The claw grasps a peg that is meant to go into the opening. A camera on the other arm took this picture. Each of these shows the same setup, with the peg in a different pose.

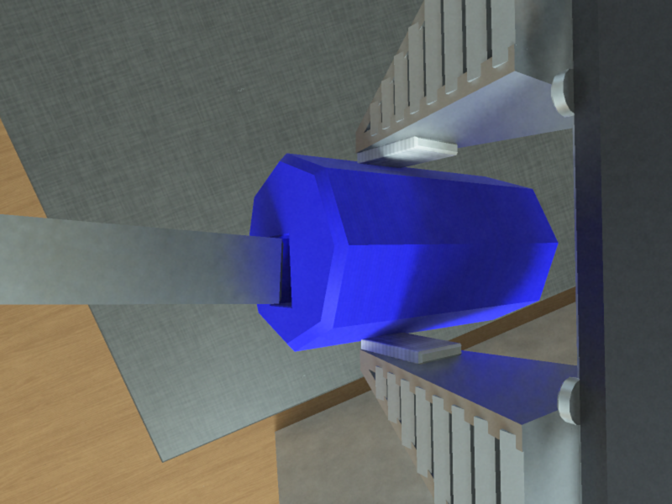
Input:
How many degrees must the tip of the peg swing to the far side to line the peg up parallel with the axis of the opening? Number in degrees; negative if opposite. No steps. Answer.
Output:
0.0
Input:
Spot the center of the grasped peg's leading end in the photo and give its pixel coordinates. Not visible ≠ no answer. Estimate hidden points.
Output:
x=274, y=271
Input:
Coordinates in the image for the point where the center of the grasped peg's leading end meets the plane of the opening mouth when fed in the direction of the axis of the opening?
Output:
x=277, y=270

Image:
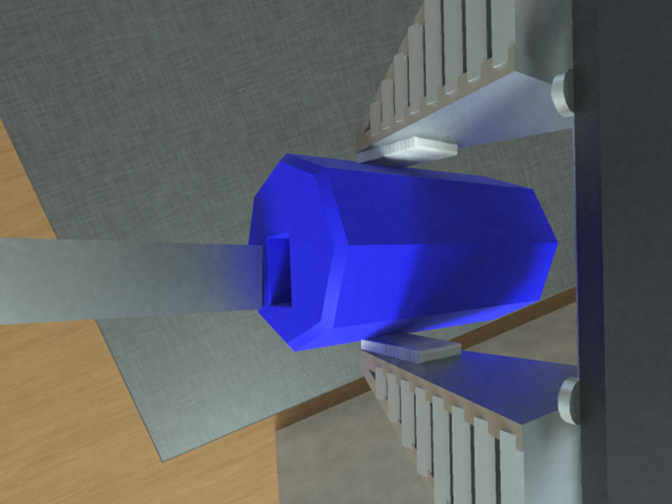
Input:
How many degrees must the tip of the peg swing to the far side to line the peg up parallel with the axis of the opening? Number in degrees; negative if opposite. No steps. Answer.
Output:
-1.2
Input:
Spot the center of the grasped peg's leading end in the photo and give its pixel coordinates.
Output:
x=257, y=276
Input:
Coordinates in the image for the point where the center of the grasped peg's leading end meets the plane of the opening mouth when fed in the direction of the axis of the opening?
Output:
x=269, y=276

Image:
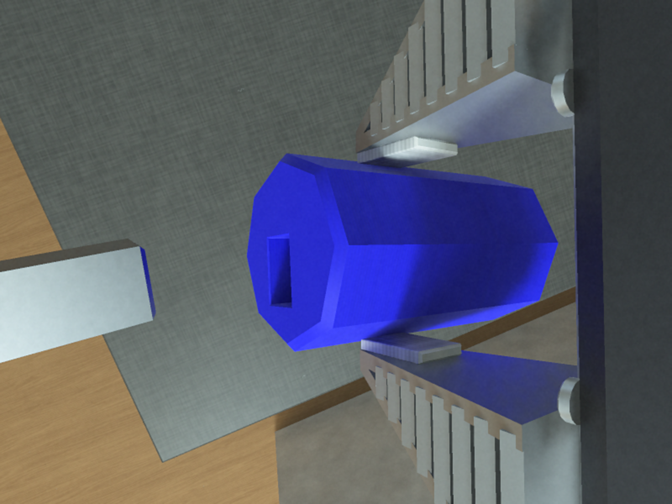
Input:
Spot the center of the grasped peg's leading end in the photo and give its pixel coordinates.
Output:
x=145, y=277
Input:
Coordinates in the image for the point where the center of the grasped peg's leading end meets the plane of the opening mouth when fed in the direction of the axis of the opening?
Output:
x=279, y=271

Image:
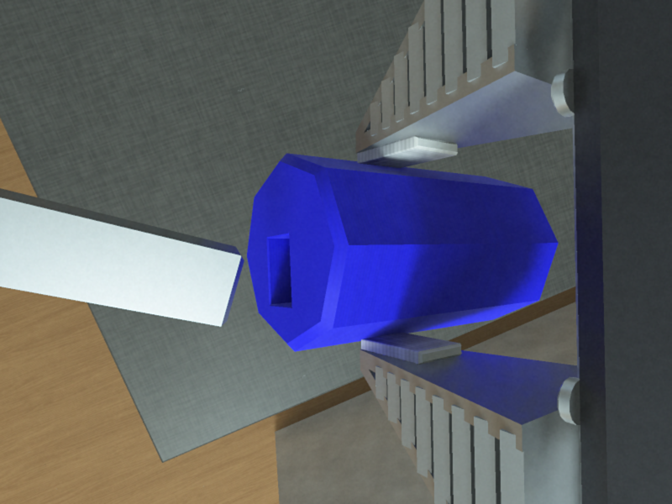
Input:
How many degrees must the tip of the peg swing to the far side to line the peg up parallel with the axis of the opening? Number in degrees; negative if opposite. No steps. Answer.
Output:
11.6
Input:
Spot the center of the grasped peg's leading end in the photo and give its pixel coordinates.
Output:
x=233, y=286
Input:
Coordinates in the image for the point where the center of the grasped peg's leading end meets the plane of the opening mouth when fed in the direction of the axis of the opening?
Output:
x=291, y=282

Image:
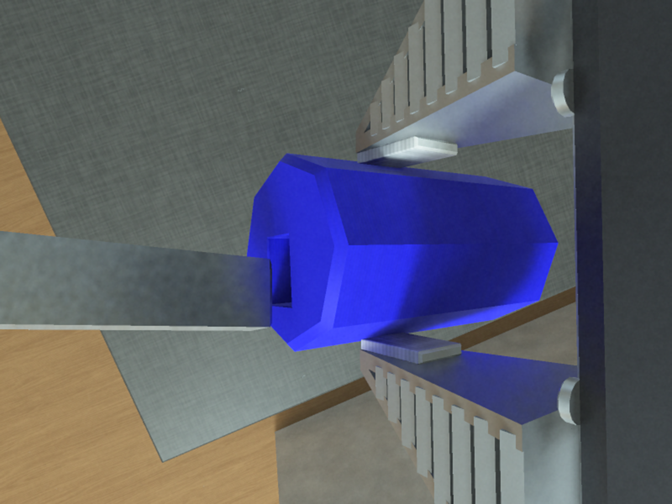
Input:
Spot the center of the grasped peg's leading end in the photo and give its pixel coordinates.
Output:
x=264, y=295
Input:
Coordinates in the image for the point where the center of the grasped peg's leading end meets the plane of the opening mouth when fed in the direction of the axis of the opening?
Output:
x=285, y=294

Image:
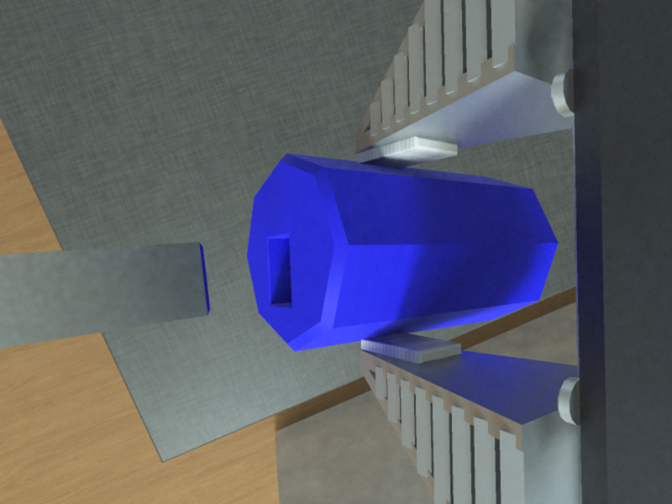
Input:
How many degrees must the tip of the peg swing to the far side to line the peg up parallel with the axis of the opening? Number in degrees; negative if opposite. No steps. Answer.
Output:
-0.2
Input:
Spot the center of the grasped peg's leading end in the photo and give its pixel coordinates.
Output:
x=200, y=279
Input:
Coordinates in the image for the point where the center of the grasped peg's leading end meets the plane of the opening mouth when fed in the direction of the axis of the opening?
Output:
x=282, y=275

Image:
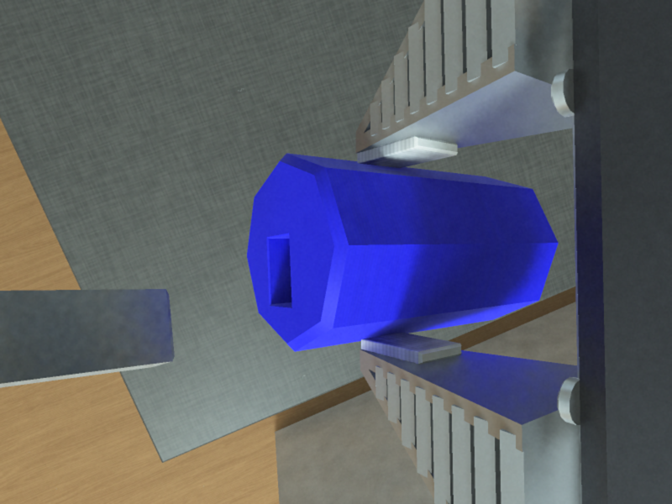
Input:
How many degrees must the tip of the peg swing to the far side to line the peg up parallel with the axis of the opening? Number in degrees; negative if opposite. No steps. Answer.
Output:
-12.2
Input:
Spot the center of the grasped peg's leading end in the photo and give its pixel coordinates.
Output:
x=163, y=328
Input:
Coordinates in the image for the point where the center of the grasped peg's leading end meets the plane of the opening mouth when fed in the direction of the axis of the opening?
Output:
x=272, y=316
